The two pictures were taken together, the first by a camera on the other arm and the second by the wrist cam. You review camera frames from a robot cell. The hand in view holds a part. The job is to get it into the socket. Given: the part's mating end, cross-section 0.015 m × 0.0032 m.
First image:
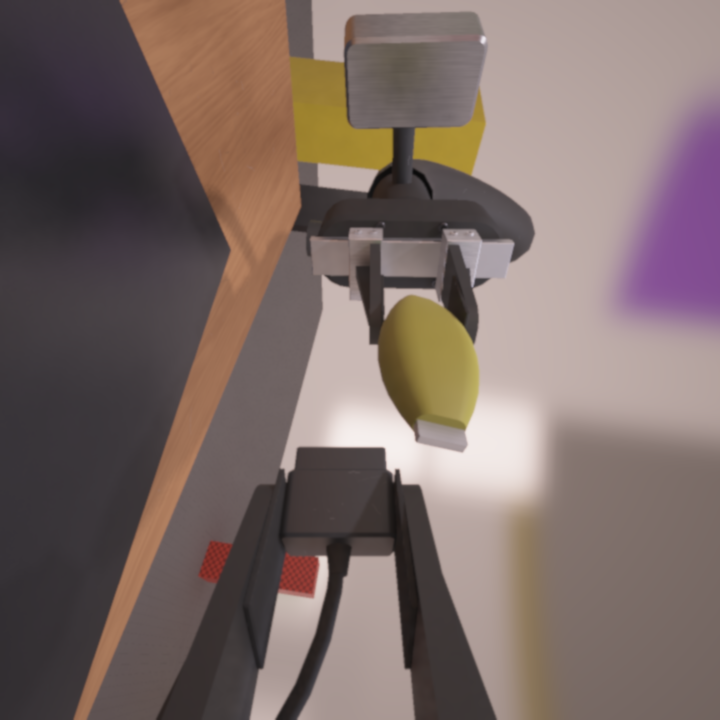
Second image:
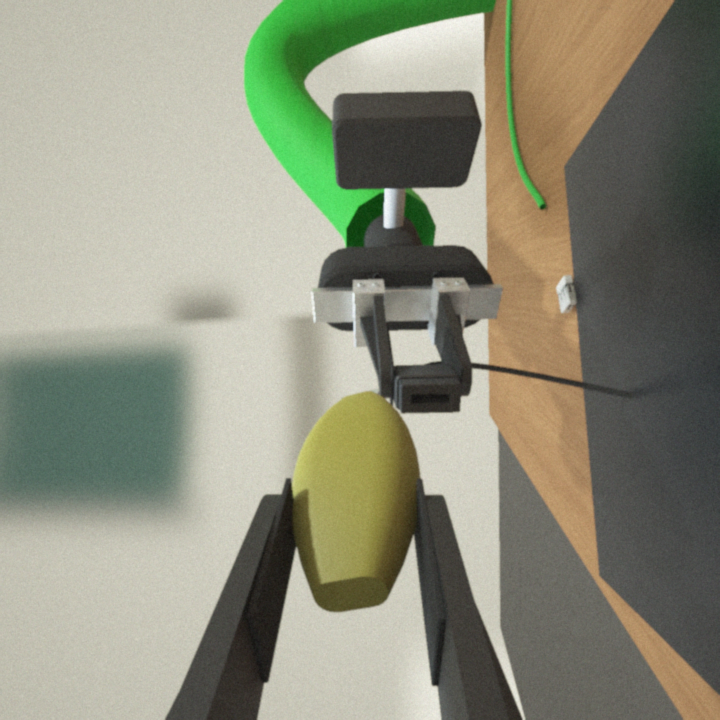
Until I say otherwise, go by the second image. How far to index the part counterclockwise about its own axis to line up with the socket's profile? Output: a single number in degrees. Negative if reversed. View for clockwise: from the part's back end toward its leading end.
-16
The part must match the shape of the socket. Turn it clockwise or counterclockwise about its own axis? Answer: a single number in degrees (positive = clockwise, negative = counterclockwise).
16
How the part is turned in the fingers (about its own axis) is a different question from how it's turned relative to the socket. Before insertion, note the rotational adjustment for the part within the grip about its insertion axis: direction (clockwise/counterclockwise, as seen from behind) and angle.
Clockwise, 16°
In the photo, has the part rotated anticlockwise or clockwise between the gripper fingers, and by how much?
It has rotated 16° anticlockwise between the fingers.
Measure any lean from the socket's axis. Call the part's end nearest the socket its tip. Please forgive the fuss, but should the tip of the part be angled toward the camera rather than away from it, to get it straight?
No
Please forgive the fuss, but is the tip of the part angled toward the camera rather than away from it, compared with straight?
Yes
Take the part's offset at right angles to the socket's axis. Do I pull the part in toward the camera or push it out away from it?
Push it out away from the camera, 9.6 mm.
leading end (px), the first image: (441, 444)
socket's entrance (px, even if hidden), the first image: (342, 457)
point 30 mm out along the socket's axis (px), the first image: (344, 376)
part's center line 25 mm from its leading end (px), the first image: (431, 386)
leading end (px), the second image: (360, 396)
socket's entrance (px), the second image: (430, 398)
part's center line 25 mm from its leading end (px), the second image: (358, 434)
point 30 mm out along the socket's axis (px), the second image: (447, 431)
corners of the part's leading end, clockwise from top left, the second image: (342, 397), (376, 388), (379, 395), (344, 403)
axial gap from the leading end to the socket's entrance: 2.5 mm
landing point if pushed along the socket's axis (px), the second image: (360, 394)
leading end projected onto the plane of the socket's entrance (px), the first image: (443, 452)
